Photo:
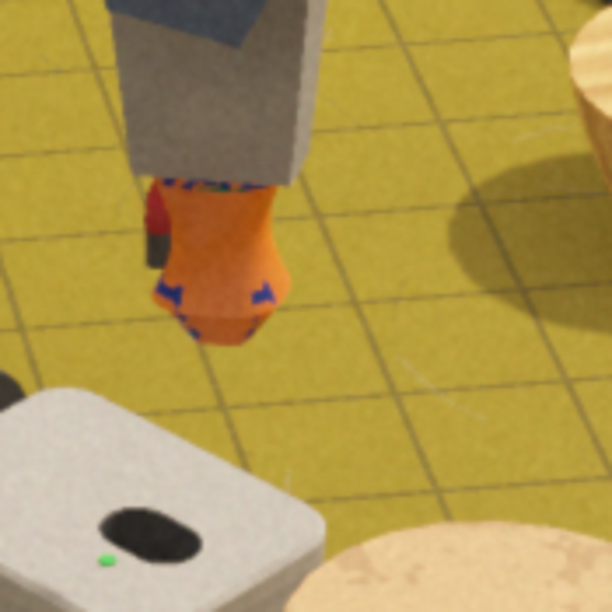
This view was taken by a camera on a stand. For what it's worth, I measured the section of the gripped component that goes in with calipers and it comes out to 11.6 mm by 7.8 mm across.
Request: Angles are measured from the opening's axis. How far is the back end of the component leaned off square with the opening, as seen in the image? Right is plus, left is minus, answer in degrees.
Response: -4°
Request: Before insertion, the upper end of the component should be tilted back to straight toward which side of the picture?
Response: Right
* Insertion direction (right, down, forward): [0.05, 0.77, 0.64]
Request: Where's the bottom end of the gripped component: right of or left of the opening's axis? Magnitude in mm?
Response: Right, 6.2 mm
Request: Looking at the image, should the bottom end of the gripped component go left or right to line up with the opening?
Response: Left
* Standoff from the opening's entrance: 25.8 mm
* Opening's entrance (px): (150, 535)
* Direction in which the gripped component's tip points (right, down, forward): [0.11, 0.83, 0.55]
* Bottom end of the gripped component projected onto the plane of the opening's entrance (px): (206, 528)
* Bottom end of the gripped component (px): (221, 336)
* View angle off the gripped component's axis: 63 degrees
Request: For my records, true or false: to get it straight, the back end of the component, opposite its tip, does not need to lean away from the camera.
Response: True
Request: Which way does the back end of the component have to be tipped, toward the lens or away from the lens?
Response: Toward the lens
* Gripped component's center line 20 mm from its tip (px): (220, 170)
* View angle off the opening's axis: 55 degrees
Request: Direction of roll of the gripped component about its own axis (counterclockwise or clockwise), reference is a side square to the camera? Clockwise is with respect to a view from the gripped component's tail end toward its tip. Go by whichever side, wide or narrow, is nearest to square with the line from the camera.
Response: Clockwise
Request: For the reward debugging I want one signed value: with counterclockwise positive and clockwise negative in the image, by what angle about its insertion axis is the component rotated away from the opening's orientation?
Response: 27°
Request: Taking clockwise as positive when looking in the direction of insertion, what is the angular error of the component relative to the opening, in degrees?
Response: -27°
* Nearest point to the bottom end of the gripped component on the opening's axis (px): (163, 343)
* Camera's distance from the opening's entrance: 53.3 cm
